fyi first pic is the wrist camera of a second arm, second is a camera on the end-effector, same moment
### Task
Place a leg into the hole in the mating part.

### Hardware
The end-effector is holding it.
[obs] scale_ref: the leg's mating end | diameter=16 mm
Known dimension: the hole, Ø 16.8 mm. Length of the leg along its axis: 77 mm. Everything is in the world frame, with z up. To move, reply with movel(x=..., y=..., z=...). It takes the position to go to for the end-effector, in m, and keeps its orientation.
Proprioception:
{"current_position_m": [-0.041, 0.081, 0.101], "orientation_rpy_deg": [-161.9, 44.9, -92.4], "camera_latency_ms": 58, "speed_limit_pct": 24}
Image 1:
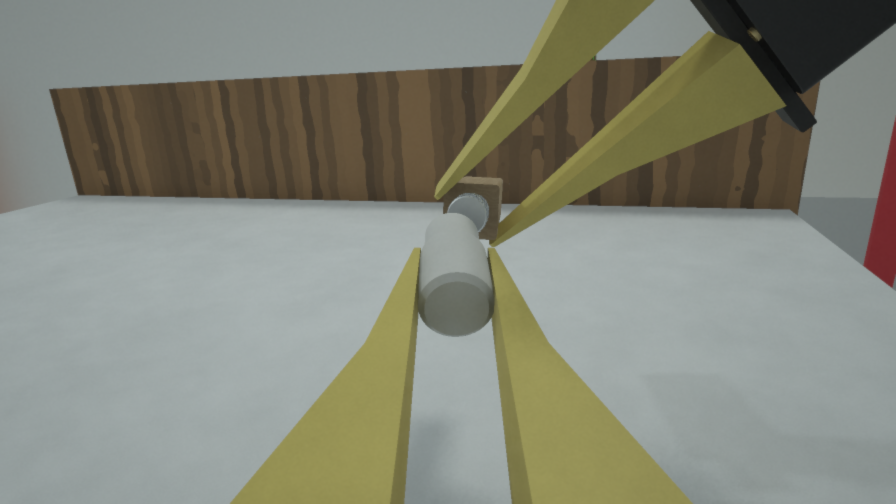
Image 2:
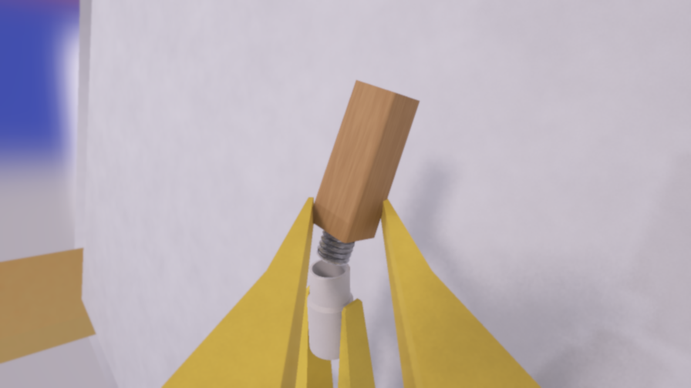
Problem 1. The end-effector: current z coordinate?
0.101

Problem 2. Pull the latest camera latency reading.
58 ms
